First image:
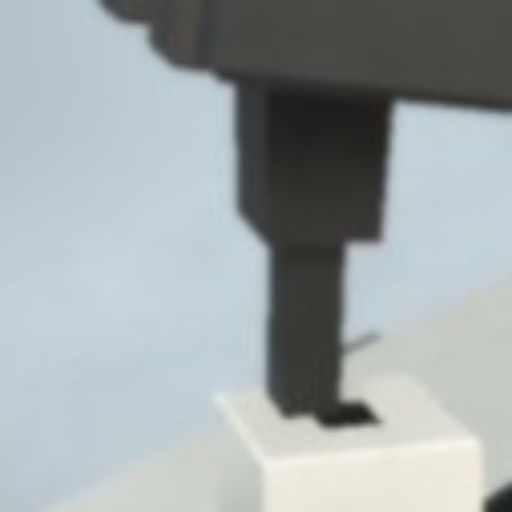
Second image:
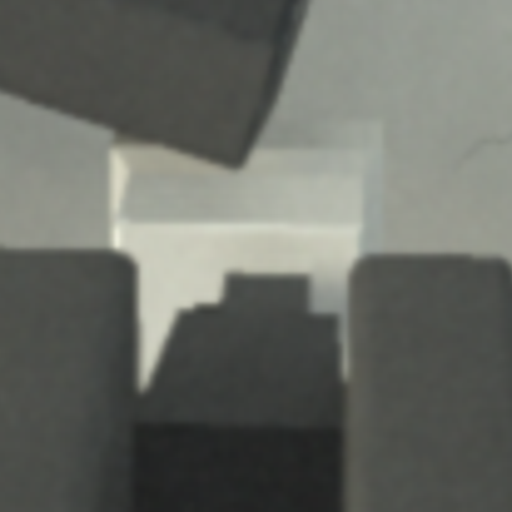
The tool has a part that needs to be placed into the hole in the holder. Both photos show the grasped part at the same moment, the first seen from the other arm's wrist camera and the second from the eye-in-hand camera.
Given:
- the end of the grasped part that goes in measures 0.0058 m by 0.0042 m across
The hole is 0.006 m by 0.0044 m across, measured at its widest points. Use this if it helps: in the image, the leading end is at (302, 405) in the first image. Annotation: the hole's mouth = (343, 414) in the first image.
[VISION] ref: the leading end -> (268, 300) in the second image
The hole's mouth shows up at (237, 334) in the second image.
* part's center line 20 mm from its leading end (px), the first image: (310, 127)
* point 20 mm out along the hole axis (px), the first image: (337, 134)
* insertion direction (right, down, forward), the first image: [0.01, 0.96, 0.28]
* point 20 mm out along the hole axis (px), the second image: (223, 434)
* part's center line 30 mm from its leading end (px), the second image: (241, 480)
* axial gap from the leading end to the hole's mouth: 0.3 mm
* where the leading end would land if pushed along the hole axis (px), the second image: (268, 299)
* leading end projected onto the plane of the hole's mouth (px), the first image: (302, 409)

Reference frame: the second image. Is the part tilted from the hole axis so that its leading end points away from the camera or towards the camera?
towards

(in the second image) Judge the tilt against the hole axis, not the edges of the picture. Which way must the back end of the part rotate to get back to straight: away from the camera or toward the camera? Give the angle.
Toward the camera, 3°

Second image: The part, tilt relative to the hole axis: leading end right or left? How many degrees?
right, 1°

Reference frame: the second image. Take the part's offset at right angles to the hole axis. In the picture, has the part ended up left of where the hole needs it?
No

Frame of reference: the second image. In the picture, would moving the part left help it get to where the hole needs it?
Yes

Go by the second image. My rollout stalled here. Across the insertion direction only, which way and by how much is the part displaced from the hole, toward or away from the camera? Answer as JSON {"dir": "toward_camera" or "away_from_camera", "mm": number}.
{"dir": "toward_camera", "mm": 2.7}
